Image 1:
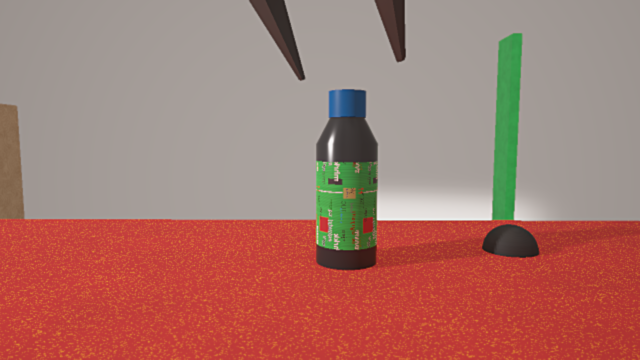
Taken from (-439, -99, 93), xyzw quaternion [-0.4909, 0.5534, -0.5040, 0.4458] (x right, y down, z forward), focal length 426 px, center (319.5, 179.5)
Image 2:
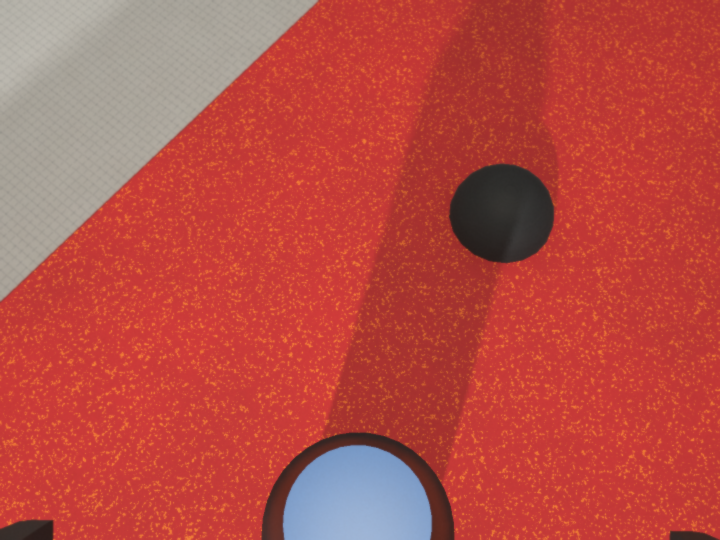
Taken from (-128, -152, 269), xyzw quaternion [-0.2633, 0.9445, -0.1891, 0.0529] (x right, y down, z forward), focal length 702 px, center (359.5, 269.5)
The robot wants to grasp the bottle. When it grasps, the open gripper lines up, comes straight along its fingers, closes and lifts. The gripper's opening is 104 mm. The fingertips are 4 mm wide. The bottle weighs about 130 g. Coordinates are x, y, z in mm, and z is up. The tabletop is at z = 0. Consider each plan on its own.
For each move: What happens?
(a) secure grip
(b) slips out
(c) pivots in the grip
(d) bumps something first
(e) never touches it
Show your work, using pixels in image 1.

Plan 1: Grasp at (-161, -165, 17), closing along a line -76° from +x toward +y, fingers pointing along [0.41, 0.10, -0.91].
Open fingertips: (292, 259) and (430, 245)
Their height above the table: 17 mm
Way in: clear.
Between the pads: nothing. They close 14 mm to the side of it.
Answer: e

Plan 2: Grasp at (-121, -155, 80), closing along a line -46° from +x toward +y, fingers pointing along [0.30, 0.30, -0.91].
Open fingertips: (296, 159) and (377, 154)
Their height above the table: 80 mm
Way in: clear.
The fingers overlap it by 47 mm from their tips.
Width at the pads: 45 mm
Once gripped, the pads press on it head-on.
Weight: about 130 g
Center of mass: (346, 189)
The pads can hold that.
Answer: a

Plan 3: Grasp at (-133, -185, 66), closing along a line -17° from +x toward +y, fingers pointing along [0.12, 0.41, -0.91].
Open fingertips: (383, 182) and (386, 170)
Their height above the table: 66 mm
Way in: clear.
Between the pads: nothing. They close 4 mm to the side of it.
Answer: e
